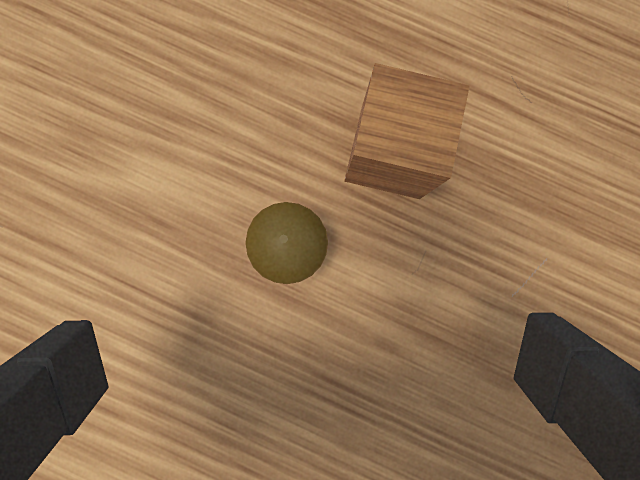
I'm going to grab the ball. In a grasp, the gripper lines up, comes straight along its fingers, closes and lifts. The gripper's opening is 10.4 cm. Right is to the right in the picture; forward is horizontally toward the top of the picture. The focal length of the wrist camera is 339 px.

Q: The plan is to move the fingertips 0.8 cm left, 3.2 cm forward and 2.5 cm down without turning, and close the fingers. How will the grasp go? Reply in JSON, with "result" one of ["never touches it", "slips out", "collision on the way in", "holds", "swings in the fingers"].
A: {"result": "slips out"}

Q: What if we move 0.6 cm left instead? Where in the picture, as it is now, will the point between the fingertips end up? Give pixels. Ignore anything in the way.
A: [288, 351]

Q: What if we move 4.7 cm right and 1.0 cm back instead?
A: [500, 392]
